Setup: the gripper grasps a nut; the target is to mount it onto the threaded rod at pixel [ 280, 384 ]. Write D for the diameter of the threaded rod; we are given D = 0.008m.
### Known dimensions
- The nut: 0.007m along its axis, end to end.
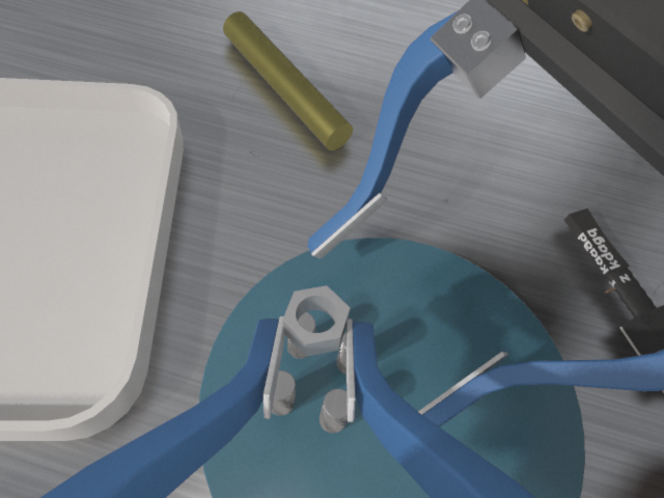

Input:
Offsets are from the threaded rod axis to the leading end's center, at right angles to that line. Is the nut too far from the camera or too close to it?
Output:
Too far from the camera, by 6.1 mm.
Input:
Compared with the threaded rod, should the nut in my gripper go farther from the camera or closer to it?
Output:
It should go closer to the camera.
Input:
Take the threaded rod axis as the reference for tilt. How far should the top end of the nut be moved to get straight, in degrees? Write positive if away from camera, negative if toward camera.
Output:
-4°
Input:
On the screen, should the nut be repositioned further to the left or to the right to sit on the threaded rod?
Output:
It should be repositioned further to the left.
